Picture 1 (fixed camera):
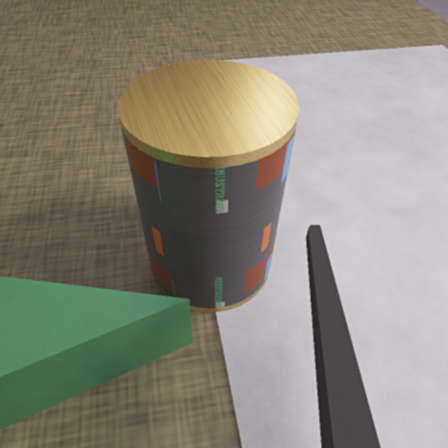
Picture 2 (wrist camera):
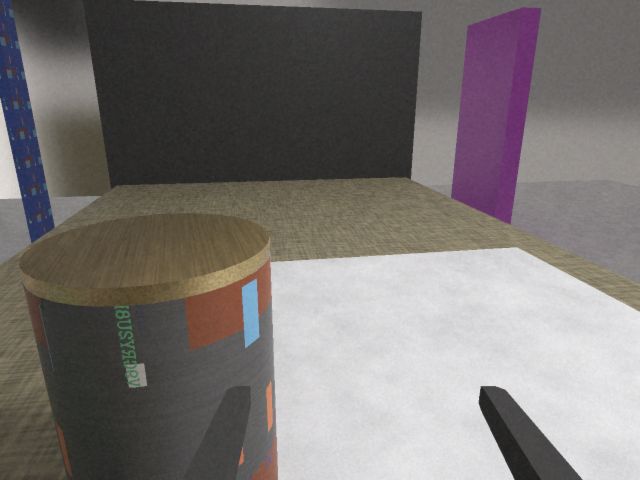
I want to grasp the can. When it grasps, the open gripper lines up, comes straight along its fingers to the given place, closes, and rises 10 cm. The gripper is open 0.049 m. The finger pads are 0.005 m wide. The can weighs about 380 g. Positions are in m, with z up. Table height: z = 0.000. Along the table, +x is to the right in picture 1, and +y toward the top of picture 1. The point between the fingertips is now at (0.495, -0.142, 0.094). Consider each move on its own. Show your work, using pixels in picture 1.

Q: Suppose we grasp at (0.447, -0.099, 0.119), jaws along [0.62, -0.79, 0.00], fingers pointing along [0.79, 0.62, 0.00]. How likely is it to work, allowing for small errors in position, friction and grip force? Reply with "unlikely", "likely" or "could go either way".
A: Open fingertips: (209, 70) and (295, 125)
Their height above the table: 0.119 m
Way in: clear.
Between the pads: nothing. They close 0.007 m to the side of it.
Answer: unlikely

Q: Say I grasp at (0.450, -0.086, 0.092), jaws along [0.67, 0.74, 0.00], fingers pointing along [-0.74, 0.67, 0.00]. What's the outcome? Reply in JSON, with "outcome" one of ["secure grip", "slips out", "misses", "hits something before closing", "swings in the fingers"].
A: Open fingertips: (214, 160) and (283, 113)
Their height above the table: 0.092 m
Way in: a finger hits the can at (253, 188).
Answer: {"outcome": "hits something before closing"}
